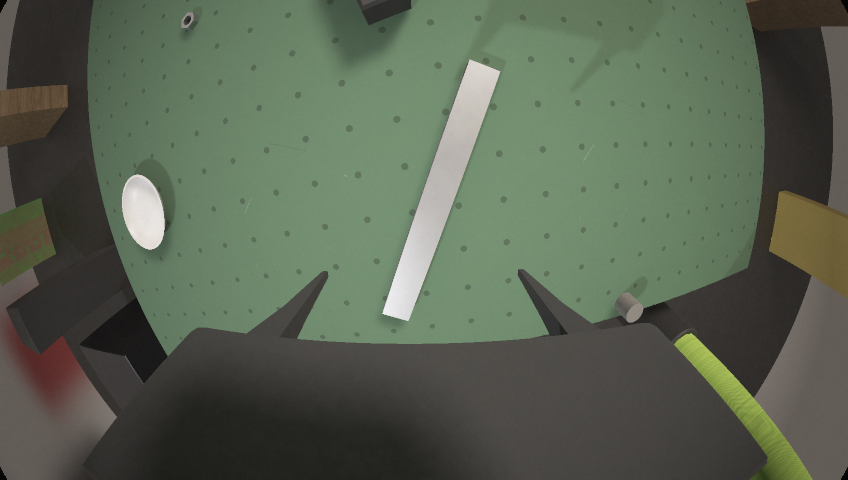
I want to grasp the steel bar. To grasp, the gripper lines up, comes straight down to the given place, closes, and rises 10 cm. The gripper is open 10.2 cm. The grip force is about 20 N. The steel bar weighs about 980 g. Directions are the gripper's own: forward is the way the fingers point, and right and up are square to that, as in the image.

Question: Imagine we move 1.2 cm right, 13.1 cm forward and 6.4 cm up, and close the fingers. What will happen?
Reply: It swings in the fingers, since they grip too far from its center of mass.
